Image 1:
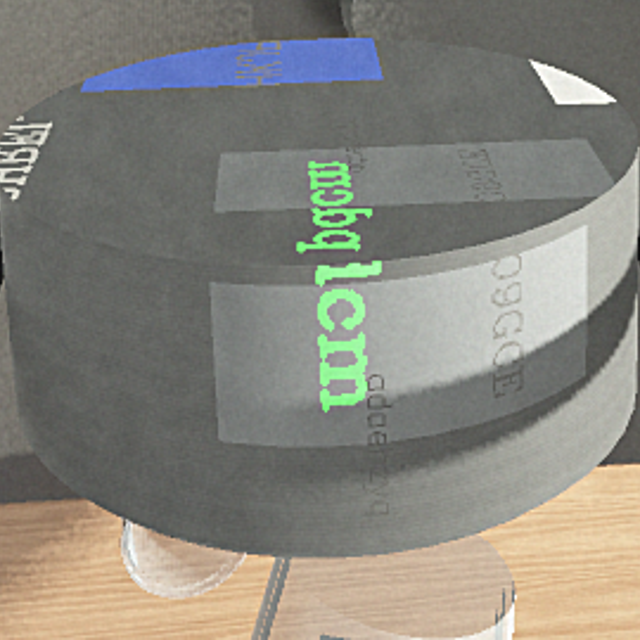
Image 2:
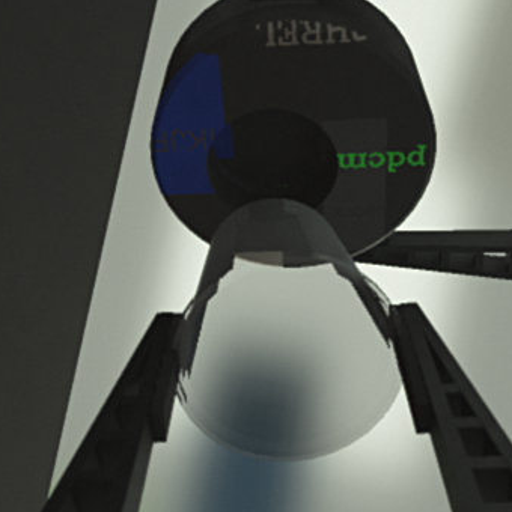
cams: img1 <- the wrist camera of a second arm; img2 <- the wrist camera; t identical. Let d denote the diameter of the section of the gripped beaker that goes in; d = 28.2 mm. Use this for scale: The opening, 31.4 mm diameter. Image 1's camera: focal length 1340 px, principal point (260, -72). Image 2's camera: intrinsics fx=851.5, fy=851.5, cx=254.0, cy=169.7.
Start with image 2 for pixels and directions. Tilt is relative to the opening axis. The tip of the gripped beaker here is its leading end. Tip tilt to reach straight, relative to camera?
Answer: 12° toward the camera.
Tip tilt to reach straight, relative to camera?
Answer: 12° toward the camera.
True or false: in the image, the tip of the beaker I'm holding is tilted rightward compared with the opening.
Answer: False
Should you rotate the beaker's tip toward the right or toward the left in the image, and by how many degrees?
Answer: Toward the right, 4°
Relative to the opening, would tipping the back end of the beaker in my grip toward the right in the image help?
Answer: No
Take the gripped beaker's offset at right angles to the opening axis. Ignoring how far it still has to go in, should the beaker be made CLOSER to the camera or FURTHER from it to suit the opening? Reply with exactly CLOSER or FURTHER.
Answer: CLOSER
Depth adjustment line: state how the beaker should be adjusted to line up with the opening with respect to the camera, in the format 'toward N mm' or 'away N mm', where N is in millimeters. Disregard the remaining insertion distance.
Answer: toward 6 mm
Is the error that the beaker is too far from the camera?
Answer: Yes
